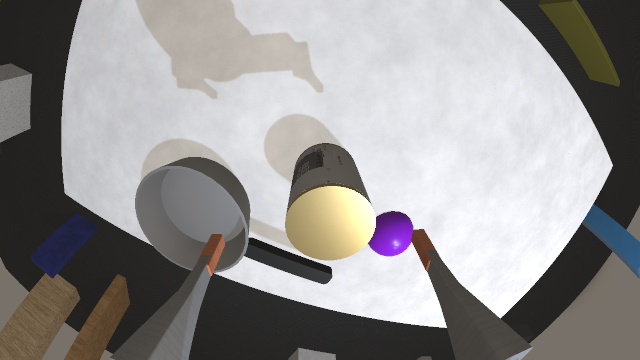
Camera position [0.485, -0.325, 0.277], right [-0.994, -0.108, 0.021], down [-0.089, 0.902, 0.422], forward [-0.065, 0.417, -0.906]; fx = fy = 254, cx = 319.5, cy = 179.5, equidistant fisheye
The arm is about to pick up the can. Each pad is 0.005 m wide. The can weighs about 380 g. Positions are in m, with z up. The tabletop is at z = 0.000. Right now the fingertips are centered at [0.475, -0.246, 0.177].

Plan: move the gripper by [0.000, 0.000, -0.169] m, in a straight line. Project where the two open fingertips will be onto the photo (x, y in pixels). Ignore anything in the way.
[271, 143] and [359, 141]

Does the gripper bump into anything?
Yes
